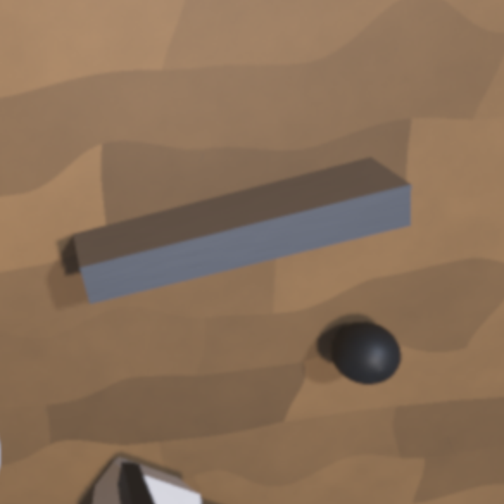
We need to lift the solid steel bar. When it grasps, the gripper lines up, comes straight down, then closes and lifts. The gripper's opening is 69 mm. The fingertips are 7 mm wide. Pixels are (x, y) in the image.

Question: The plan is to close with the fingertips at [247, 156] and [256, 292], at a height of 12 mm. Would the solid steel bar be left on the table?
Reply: No
